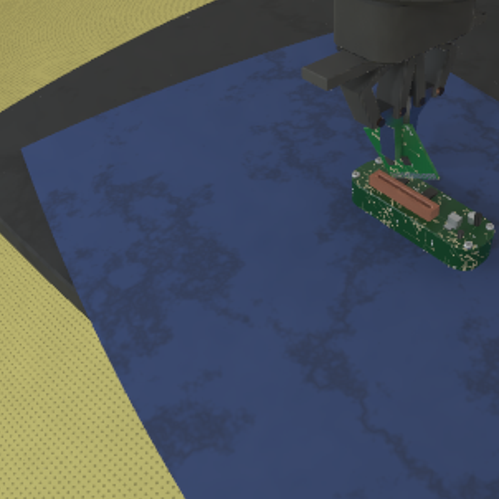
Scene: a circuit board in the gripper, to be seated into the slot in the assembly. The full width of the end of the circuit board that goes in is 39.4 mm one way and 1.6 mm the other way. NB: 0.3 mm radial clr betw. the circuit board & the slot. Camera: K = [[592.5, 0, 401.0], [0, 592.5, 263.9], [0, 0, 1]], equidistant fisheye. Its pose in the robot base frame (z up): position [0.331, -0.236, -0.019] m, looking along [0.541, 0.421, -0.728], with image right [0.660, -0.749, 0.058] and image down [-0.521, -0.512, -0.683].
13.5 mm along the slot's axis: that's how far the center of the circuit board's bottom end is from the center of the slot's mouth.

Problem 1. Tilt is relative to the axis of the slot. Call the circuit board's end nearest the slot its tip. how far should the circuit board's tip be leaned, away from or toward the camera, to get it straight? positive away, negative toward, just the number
+10°
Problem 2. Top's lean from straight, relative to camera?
10° away from the camera.
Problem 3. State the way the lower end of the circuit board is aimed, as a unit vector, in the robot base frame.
[0.19, -0.49, -0.85]
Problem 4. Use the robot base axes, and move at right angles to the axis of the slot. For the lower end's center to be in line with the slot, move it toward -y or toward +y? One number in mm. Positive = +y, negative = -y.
7.5
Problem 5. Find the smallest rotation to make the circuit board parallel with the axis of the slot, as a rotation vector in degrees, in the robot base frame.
[30, 12, 0]
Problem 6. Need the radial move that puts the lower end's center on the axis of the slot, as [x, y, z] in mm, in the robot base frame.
[0.5, 7.5, 0.0]
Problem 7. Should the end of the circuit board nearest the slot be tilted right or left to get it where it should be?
left
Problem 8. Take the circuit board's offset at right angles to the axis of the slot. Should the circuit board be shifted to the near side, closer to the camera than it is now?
No
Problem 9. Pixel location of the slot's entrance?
[403, 190]
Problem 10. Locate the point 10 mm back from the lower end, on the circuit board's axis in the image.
[406, 163]
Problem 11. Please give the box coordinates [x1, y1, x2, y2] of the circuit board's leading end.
[391, 176, 440, 179]
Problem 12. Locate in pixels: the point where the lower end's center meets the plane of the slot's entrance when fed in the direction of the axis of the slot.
[413, 196]
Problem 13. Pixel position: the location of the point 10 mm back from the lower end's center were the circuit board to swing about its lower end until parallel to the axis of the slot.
[416, 163]
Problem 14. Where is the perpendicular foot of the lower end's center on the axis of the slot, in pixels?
[405, 171]
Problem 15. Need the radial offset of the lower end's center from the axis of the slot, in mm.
7.5
